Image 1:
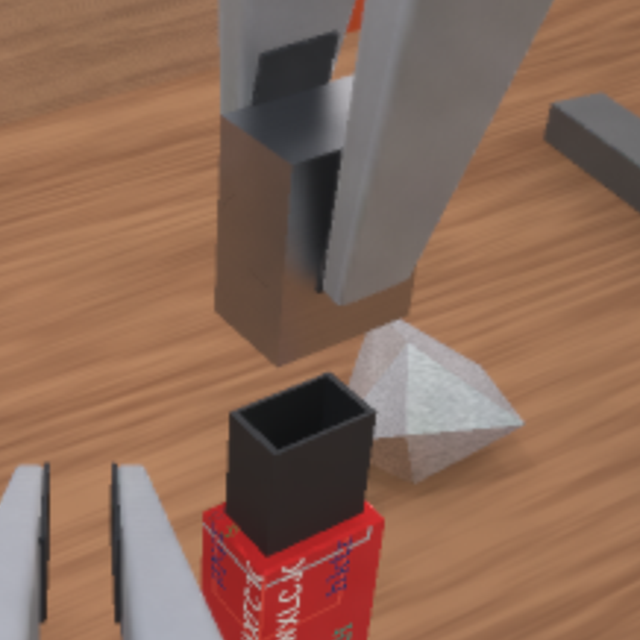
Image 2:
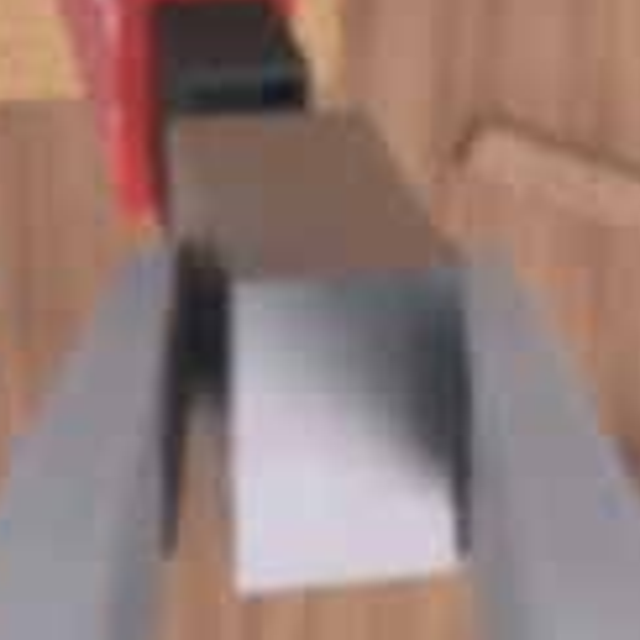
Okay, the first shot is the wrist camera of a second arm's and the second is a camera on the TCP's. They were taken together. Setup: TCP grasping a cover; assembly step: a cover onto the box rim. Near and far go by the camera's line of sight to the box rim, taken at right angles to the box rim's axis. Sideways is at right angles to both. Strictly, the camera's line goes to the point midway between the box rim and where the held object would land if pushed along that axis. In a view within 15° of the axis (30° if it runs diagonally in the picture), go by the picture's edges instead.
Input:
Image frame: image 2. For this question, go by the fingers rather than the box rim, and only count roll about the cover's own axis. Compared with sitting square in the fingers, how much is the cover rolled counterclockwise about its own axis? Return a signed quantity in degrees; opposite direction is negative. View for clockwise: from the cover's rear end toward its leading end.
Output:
0
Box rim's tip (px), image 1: (303, 411)
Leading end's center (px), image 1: (310, 314)
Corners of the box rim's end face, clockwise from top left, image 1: (229, 412), (329, 371), (376, 411), (274, 455)
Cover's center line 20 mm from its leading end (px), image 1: (321, 198)
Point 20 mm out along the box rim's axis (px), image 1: (312, 309)
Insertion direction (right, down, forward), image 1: [0.03, 0.80, 0.60]
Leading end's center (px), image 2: (266, 248)
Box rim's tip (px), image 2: (245, 173)
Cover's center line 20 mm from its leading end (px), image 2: (312, 354)
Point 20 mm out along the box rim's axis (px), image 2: (284, 261)
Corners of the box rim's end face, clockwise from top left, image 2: (176, 72), (311, 64), (311, 270), (180, 280)
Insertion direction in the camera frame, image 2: [-0.20, -0.30, 0.93]
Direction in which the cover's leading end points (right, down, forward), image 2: [-0.20, -0.30, 0.93]
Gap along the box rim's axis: 21 mm
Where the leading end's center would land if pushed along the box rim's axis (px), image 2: (227, 158)
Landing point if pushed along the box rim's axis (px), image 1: (301, 420)
